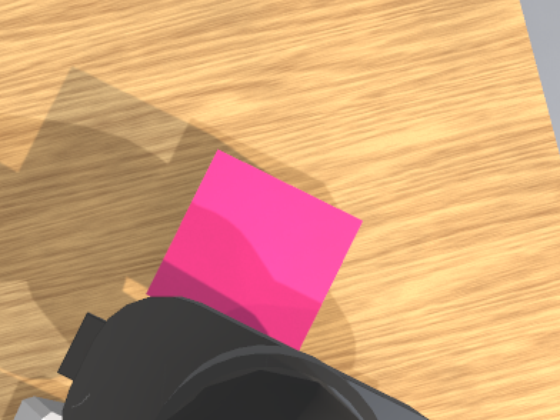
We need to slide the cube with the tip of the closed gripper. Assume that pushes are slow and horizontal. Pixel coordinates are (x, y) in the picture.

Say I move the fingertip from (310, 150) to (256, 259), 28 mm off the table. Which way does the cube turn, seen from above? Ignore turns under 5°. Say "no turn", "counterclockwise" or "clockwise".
no turn
